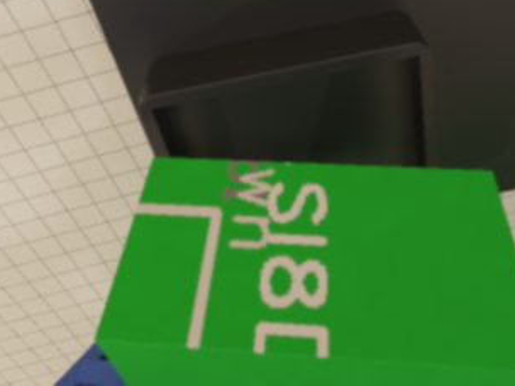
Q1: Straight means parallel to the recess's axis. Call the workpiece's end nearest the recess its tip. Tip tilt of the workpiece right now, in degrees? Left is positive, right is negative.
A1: -10°
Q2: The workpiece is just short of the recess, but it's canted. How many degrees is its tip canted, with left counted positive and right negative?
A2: -10°
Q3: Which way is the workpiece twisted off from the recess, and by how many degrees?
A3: Clockwise, 8°
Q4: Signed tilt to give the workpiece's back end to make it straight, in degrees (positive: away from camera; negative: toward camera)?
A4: -9°
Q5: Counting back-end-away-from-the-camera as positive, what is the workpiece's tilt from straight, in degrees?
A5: 9 degrees
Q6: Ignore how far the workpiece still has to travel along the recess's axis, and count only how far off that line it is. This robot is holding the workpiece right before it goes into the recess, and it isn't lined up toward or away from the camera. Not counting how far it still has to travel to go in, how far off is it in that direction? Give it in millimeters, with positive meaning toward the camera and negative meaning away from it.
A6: +1.4 mm
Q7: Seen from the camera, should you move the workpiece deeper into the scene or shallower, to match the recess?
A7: Deeper
